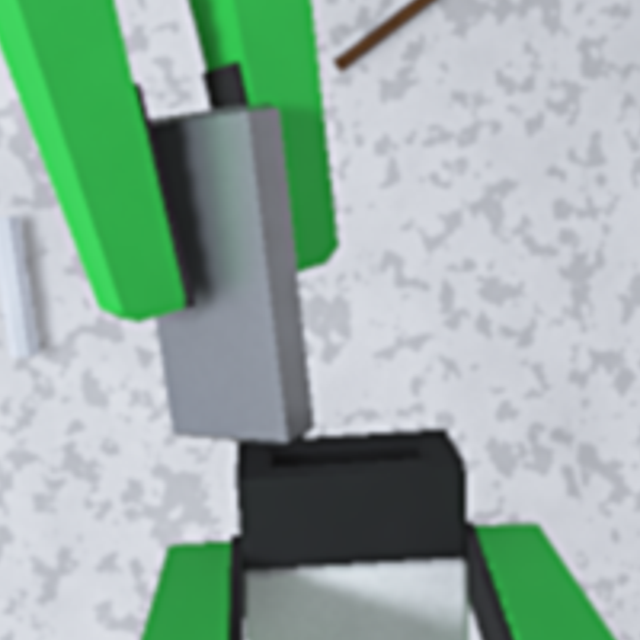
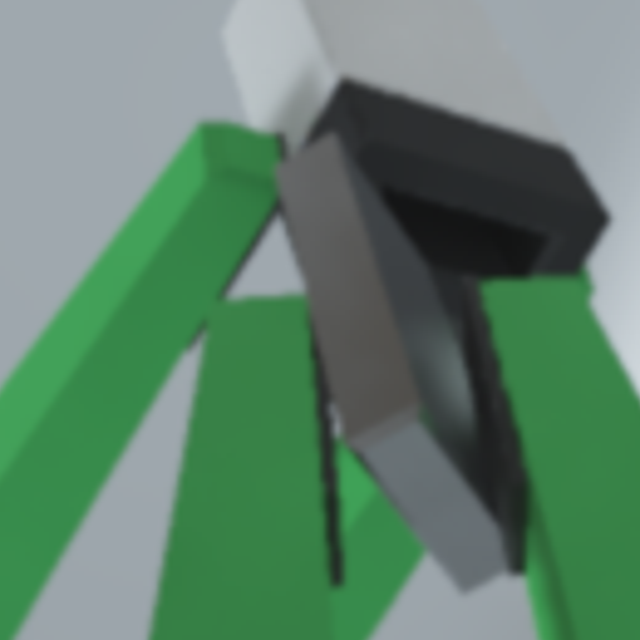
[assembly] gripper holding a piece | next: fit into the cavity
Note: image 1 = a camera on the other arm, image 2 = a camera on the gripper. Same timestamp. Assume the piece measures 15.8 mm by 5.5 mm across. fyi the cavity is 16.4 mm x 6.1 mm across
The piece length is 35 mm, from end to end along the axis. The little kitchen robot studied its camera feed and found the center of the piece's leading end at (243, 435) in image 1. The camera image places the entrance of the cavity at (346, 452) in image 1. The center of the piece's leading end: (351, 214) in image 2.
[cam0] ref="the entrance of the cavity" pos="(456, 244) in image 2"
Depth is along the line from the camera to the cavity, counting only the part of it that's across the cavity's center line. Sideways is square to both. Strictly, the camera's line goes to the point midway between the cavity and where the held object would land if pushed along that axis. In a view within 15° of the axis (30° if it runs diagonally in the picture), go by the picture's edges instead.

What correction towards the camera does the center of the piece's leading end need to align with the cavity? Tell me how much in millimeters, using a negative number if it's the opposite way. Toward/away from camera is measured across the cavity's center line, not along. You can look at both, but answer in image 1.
1
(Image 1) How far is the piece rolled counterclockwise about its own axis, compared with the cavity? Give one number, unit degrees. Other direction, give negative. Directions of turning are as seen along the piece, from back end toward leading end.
-35
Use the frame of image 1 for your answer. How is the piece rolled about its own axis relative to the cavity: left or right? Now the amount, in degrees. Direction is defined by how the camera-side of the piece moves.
35° left
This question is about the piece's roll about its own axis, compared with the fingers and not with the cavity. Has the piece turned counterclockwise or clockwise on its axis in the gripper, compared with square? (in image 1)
counterclockwise
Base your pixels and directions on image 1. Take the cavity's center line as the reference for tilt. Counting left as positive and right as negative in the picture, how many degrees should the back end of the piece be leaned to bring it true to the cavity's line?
-3°
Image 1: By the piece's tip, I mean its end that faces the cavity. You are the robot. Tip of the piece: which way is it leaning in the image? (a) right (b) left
a
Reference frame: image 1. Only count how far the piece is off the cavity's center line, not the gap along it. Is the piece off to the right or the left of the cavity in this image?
The left
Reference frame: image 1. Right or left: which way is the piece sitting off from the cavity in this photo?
left
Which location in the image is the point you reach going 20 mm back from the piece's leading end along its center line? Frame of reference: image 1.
(219, 256)
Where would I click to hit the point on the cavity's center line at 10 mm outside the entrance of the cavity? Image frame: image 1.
(342, 365)
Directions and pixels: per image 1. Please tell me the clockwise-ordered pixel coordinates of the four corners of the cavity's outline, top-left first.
(271, 449), (416, 440), (424, 456), (272, 466)
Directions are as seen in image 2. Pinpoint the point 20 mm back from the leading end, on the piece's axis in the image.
(398, 364)
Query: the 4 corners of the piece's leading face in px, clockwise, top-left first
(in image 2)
(284, 164), (328, 138), (415, 262), (372, 286)
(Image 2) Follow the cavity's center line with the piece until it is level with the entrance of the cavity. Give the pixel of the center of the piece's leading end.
(345, 198)
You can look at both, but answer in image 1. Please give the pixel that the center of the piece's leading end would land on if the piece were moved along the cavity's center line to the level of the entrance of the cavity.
(244, 455)
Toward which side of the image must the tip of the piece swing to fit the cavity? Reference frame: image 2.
Left
